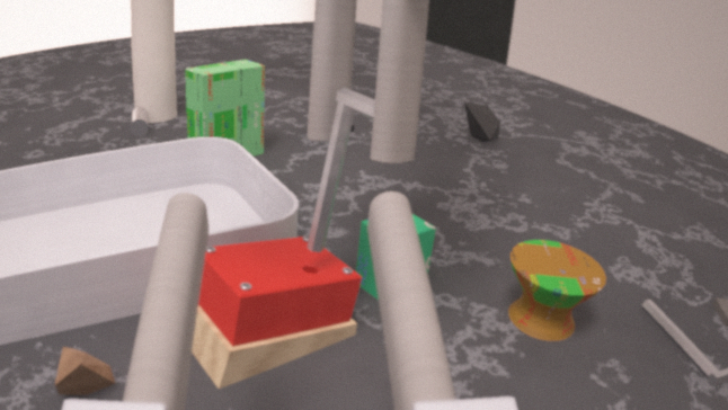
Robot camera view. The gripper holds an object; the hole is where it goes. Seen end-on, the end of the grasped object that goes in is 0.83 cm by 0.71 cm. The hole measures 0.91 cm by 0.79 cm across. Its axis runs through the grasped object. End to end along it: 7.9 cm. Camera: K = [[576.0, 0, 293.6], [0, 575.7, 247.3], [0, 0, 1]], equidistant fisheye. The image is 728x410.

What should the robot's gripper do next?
It's lined up and straight, so slide it straight in.
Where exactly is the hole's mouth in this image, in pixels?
[310, 268]
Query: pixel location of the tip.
[315, 249]
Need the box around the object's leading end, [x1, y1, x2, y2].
[308, 246, 321, 252]
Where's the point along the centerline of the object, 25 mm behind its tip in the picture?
[325, 202]
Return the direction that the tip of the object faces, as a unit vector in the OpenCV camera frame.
[-0.18, 0.89, 0.42]
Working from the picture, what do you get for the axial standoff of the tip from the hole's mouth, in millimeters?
11
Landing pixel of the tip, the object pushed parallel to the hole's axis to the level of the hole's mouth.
[310, 268]
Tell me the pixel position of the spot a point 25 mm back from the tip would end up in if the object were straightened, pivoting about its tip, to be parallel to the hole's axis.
[325, 202]
